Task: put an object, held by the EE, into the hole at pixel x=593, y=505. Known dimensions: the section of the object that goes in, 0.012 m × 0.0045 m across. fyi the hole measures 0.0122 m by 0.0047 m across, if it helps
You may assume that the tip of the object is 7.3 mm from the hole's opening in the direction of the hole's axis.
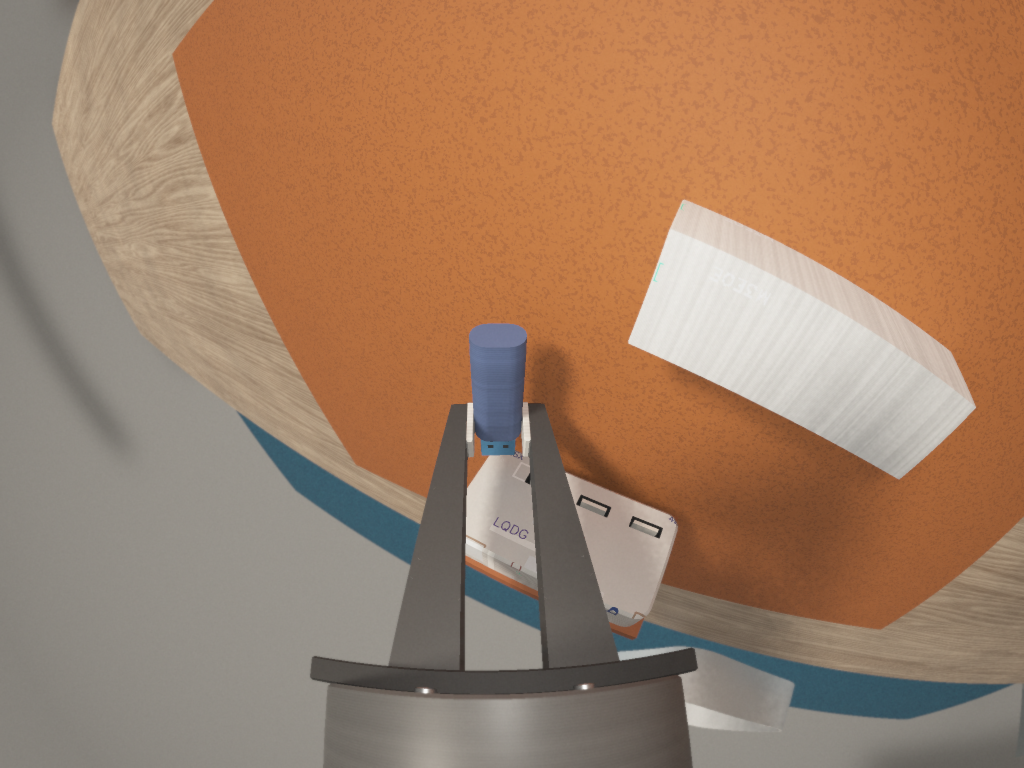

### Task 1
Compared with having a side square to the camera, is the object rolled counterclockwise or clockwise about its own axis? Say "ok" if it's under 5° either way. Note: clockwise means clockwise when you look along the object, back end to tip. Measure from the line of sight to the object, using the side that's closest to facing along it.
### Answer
ok

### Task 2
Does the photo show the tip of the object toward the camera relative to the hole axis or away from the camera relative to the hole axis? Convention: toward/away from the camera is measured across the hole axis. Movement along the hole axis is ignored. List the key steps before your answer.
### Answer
Tip at (498, 450), hole at (593, 505)
Gap along the axis ≈ 7.3 mm
Pushed straight in, it lands at (498, 461)
Its miss has a component of 27.8 px away from the camera
Scale that way ≈ 2.35 px/mm
Offset = 27.8 / 2.35 = 11.8 mm
Final answer: away

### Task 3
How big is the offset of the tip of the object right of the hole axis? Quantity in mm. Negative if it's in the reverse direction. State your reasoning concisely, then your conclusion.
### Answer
Tip at (498, 450), hole at (593, 505)
Gap along the axis ≈ 7.3 mm
Pushed straight in, it lands at (498, 461)
Its miss has a component of 102.7 px left
Scale that way ≈ 2.74 px/mm
Offset = 102.7 / 2.74 = 37.5 mm
Final answer: -37.5

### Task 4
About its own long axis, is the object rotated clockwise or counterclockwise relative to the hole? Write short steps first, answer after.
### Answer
Across its tip, its midline runs from (481, 450) to (514, 450)
Matched to the hole, that would run from (483, 444) to (512, 457)
So it's rolled about 30° counterclockwise
Final answer: counterclockwise

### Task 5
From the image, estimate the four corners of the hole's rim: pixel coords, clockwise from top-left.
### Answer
(580, 494), (611, 507), (607, 517), (575, 504)

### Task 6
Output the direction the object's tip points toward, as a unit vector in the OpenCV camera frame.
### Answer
[-0.02, 0.69, 0.72]

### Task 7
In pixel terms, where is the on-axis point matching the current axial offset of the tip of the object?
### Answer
(597, 496)

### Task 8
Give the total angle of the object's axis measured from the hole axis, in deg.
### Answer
0°

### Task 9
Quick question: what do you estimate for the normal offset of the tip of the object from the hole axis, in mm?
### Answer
39.3 mm
